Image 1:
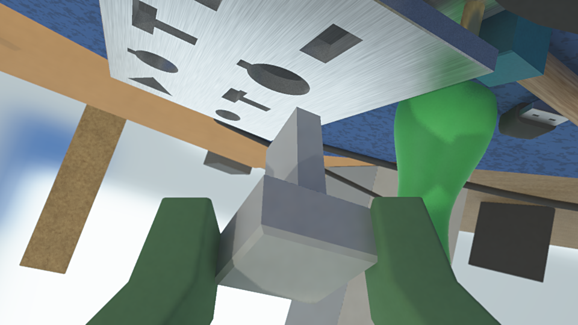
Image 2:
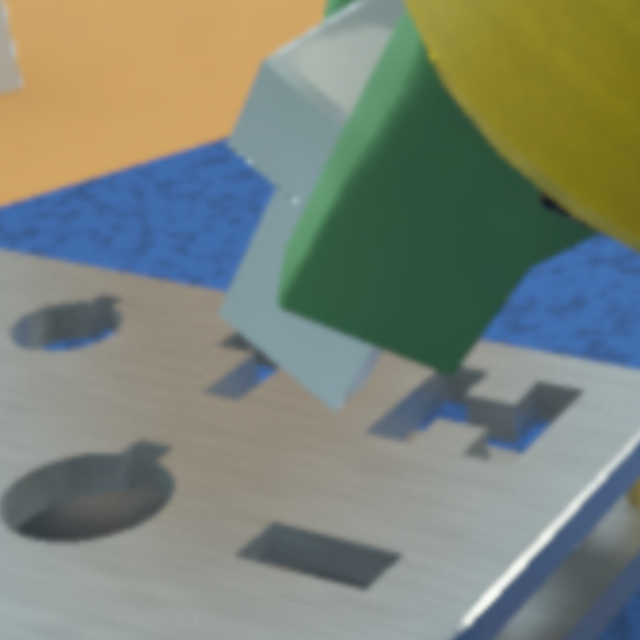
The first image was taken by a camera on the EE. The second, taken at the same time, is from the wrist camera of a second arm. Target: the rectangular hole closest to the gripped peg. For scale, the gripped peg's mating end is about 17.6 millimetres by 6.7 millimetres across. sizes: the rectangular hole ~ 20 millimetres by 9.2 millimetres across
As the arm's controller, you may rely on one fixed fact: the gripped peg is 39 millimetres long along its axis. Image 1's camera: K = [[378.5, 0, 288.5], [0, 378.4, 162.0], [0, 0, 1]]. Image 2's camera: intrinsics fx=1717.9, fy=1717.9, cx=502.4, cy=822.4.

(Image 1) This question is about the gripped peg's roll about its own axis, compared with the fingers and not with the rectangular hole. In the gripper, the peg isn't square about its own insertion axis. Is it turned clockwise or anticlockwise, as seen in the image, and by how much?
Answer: clockwise, 28°

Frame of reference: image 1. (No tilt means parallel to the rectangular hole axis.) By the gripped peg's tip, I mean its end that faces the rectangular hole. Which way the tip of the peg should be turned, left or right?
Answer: It should be turned to the right.

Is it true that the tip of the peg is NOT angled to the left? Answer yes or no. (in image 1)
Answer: no

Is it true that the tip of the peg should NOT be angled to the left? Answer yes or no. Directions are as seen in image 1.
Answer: yes

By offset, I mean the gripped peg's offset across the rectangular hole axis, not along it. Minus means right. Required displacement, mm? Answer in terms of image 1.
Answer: -2.5 mm

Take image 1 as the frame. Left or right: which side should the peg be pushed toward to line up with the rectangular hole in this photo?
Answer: right

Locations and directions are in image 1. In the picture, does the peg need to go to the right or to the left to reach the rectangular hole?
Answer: It needs to go to the right.

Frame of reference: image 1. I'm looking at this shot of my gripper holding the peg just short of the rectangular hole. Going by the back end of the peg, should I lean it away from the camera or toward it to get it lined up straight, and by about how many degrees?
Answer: Away from the camera, 32°

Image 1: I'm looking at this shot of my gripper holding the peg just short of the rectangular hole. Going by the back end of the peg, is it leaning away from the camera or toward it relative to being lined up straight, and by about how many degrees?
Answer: Toward the camera, 32°
